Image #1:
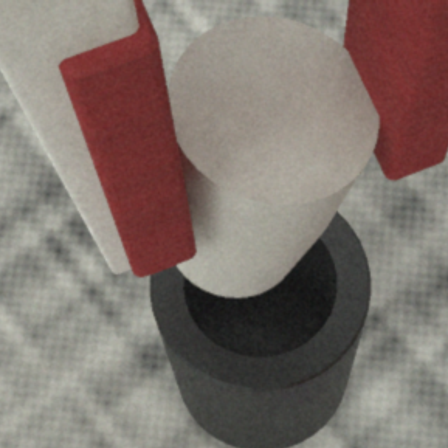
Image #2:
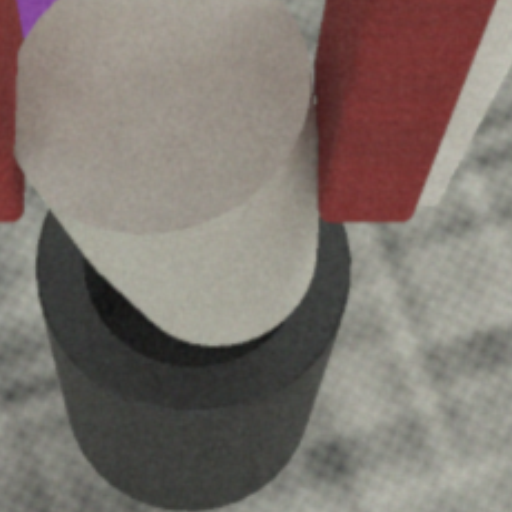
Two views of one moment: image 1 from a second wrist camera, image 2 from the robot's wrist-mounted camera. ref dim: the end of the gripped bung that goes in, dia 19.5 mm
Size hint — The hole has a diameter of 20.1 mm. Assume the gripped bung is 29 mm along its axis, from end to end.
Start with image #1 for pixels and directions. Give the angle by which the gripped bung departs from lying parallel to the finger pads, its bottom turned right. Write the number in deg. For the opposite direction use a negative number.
-10.4
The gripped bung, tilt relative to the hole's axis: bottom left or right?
left
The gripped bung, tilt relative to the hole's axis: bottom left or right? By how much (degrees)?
left, 10.1°
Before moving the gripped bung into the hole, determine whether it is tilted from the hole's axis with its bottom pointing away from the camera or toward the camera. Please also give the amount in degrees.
toward, 2.6°
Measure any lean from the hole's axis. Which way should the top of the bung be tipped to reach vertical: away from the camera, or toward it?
toward
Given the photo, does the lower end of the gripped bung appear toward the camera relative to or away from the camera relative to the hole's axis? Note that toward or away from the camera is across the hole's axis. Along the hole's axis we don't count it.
away
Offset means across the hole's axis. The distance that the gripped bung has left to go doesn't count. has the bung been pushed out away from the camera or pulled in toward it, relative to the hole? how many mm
pushed out away from the camera, 2.5 mm
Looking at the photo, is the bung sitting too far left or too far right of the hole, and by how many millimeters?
Too far left, 3.1 mm
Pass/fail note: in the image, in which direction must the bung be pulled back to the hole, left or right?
Right
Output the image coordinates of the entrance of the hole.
(260, 282)
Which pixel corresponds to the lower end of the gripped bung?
(232, 235)
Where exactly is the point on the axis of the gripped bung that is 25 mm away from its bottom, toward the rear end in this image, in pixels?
(268, 128)
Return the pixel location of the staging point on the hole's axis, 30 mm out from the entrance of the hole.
(257, 184)
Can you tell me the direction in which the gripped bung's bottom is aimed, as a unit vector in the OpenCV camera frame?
[-0.17, 0.31, 0.93]
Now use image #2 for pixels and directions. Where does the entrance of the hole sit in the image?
(193, 262)
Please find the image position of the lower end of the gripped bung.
(220, 255)
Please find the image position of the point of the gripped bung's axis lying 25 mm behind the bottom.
(166, 117)
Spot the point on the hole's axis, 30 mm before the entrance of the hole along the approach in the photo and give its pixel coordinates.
(199, 111)
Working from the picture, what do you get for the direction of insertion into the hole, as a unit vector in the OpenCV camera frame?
[0.00, 0.27, 0.96]
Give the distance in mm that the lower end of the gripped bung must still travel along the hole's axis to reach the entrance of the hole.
10.4 mm
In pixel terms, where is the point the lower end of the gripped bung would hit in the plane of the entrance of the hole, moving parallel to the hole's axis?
(216, 297)
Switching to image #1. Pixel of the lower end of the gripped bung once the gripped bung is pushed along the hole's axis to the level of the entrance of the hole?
(235, 266)
